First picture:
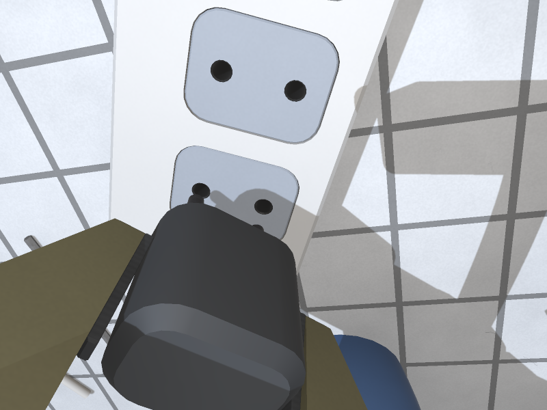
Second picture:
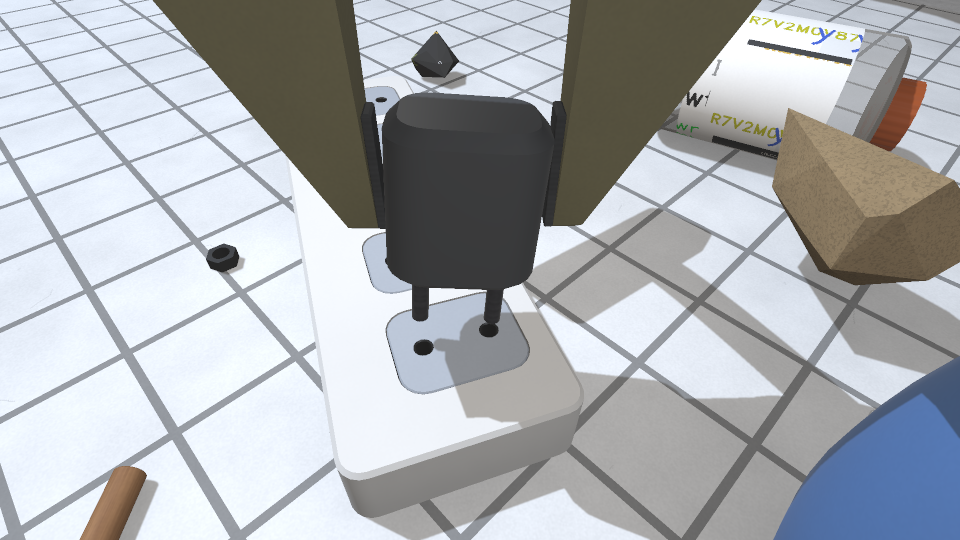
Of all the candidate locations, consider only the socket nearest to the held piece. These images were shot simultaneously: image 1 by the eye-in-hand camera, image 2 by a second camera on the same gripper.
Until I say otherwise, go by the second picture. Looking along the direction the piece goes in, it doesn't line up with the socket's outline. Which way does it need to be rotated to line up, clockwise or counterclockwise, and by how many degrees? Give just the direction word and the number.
counterclockwise 17.8

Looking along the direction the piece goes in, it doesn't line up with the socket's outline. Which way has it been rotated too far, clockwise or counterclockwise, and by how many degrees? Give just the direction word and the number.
clockwise 17.8

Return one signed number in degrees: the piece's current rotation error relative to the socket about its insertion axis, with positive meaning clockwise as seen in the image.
17.8

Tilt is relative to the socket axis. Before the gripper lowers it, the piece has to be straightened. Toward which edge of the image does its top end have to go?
Left

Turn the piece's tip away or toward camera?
away

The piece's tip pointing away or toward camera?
toward
